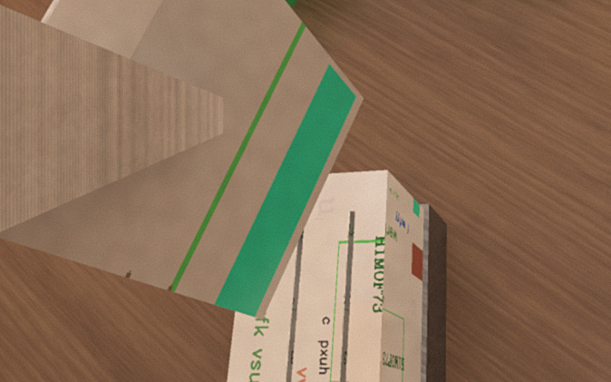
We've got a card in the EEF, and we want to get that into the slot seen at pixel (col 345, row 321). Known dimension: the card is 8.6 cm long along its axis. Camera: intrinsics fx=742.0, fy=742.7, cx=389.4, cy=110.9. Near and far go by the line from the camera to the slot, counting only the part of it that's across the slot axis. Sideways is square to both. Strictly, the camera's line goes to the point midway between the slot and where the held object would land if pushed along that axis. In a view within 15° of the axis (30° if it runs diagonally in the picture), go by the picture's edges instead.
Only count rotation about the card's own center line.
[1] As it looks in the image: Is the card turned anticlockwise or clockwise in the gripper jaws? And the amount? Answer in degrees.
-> Clockwise, 17 degrees
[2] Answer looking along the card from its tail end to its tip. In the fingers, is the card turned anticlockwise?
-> No
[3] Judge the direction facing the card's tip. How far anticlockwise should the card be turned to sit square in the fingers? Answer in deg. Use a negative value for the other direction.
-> -17
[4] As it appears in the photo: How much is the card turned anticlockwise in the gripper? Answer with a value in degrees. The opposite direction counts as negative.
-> -17
